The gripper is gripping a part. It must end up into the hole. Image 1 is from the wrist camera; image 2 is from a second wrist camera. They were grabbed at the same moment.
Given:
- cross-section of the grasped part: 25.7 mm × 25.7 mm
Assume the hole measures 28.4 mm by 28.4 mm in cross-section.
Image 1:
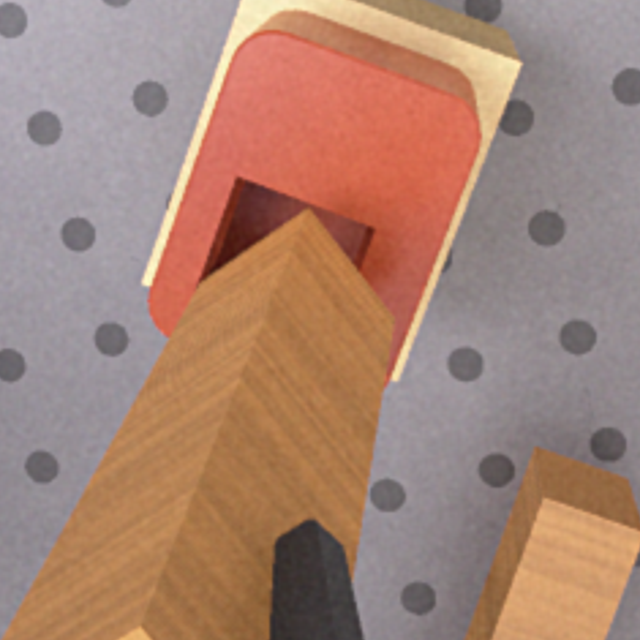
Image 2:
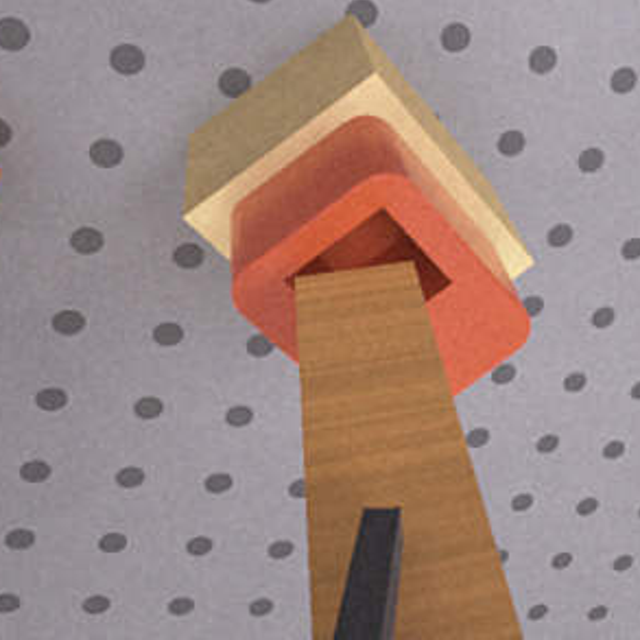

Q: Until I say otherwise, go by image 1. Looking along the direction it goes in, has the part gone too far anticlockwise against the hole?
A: No

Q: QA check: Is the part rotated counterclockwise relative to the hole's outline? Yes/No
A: No

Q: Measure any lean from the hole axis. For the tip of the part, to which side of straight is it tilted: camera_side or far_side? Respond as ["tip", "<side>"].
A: ["tip", "camera_side"]

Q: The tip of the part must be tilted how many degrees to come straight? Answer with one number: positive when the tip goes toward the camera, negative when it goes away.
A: -5°

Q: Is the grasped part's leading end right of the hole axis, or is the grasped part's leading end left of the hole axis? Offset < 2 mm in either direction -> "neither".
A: Right

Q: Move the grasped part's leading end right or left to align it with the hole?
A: Left

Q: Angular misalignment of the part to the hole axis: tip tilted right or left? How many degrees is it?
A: 1° right

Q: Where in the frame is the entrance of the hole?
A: (281, 268)

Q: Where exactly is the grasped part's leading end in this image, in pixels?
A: (296, 300)

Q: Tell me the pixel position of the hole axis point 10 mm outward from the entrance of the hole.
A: (274, 287)

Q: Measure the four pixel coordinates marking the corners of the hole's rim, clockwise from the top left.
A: (236, 175), (375, 228), (325, 361), (188, 308)

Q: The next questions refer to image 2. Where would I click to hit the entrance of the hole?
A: (370, 281)

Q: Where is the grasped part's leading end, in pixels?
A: (359, 320)

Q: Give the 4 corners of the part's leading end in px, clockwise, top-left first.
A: (294, 277), (413, 261), (420, 359), (307, 377)

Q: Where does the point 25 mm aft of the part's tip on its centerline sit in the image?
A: (370, 387)

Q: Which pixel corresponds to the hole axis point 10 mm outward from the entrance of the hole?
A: (377, 306)

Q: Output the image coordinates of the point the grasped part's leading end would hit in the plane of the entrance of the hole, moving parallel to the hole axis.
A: (353, 292)

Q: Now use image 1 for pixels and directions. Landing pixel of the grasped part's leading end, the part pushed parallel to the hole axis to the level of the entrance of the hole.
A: (303, 279)
